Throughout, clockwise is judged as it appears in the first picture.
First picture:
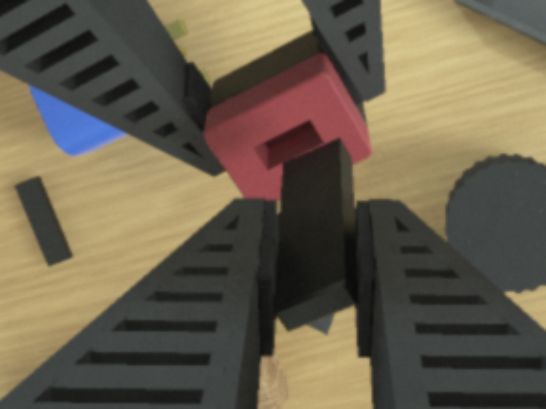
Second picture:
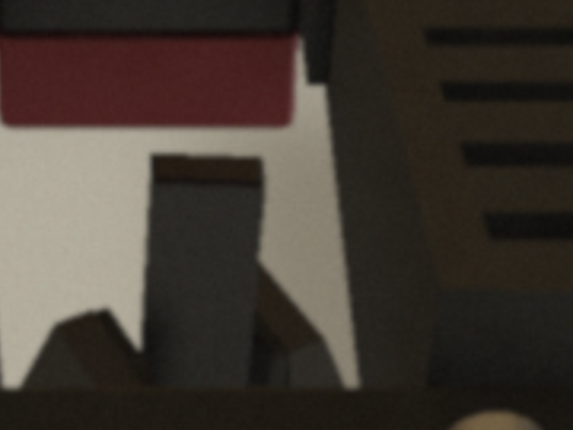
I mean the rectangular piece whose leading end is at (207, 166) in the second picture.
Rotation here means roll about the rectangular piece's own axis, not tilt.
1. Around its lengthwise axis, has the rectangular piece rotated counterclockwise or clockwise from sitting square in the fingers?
counterclockwise

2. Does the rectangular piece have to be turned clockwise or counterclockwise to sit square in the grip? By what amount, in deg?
clockwise, 28.5°
